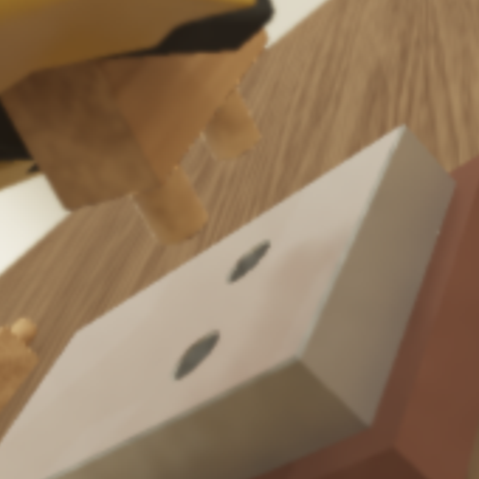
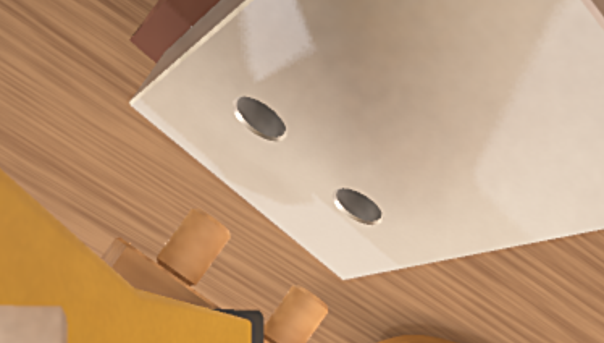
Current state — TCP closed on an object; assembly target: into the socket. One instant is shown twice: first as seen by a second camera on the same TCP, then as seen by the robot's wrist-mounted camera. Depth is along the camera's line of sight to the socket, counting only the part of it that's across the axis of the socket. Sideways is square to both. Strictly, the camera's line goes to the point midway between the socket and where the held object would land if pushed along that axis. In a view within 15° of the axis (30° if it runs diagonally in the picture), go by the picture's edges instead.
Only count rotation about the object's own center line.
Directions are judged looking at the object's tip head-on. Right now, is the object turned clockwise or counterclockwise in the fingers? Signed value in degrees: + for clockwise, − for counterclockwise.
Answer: 15
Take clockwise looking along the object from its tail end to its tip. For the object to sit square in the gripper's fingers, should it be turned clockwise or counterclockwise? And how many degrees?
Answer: Clockwise, 15°
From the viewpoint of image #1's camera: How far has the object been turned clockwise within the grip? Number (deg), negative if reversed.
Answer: -15
